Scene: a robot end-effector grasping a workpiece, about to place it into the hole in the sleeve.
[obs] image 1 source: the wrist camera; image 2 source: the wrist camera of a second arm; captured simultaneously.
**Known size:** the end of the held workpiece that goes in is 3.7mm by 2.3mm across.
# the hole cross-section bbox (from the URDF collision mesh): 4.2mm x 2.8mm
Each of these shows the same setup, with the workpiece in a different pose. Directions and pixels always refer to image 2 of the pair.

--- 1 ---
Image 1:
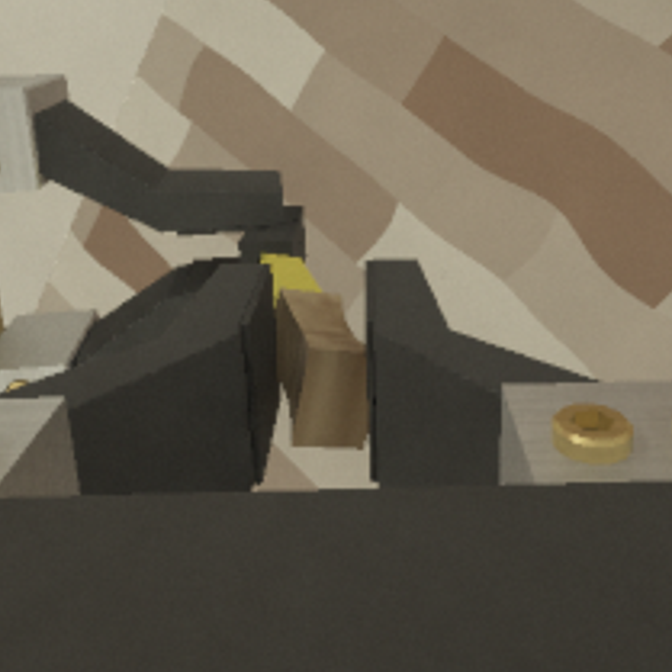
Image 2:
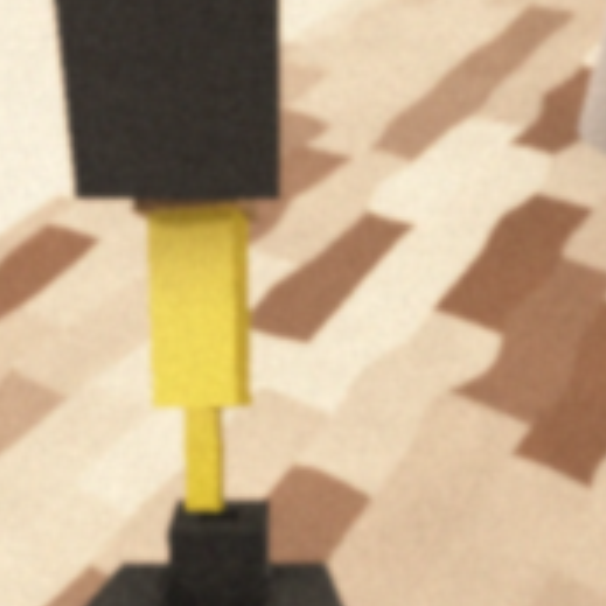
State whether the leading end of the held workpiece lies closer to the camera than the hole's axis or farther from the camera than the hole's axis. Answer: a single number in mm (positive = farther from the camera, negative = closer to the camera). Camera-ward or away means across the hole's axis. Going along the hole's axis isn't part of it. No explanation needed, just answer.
0.3
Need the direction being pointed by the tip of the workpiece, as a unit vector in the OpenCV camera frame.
[0.02, 0.99, 0.11]

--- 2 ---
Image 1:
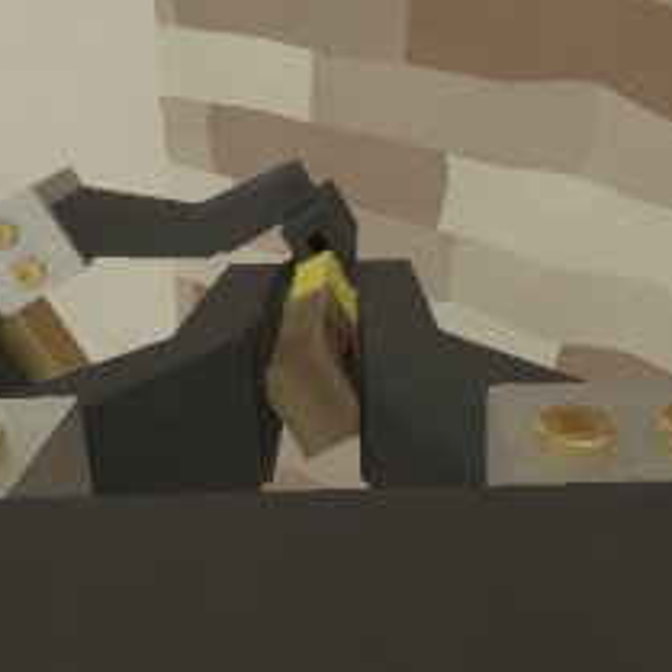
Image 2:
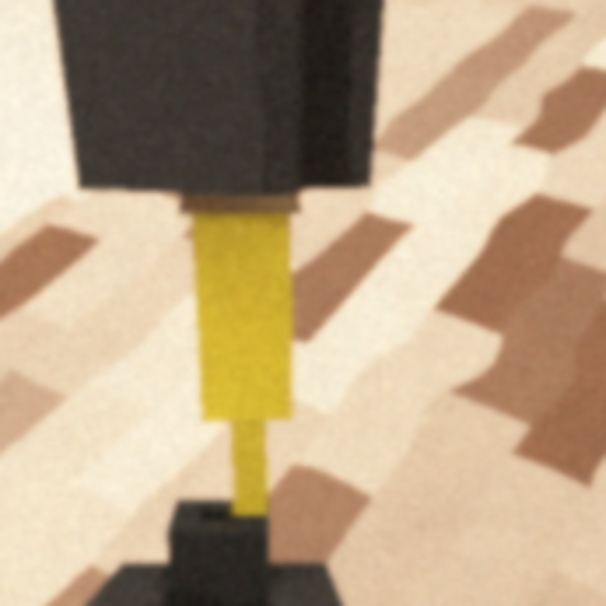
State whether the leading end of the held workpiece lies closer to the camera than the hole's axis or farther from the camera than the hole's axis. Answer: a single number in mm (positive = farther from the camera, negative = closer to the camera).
0.1
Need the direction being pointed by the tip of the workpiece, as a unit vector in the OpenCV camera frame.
[0.01, 0.93, 0.36]

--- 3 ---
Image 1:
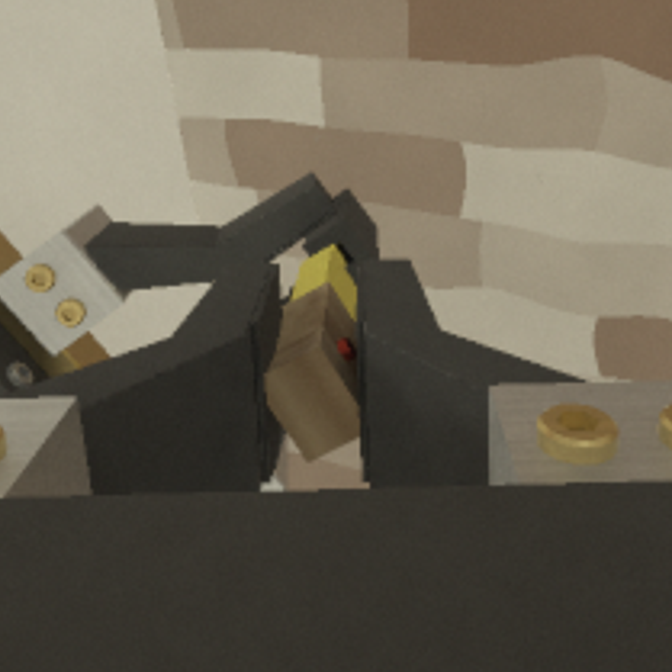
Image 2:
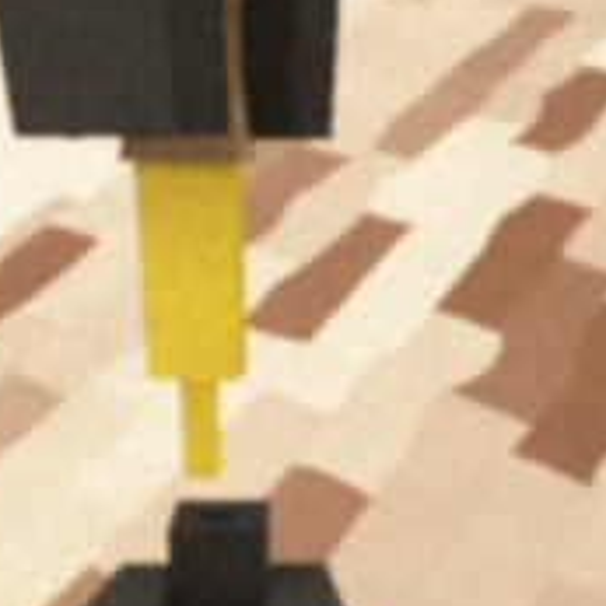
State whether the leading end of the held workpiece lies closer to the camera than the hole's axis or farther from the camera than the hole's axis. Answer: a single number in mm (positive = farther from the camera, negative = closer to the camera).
0.3
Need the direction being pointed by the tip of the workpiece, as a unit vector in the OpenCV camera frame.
[0.00, 0.93, 0.38]
